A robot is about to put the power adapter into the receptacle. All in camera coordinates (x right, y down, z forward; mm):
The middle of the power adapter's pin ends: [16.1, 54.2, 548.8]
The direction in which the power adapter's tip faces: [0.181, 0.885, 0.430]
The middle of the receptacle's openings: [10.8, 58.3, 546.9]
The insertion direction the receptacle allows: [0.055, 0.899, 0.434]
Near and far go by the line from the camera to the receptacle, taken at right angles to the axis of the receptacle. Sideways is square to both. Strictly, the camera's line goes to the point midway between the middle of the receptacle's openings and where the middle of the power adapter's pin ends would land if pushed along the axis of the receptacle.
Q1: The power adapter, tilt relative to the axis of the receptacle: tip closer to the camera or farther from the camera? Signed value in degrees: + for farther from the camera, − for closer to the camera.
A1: 0

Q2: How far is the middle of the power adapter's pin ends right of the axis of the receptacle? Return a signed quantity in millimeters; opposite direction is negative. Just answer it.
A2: +5

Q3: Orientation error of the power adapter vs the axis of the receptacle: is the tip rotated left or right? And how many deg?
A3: 7 deg right

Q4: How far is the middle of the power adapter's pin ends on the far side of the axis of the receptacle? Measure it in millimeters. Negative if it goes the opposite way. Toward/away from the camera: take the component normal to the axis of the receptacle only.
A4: +3
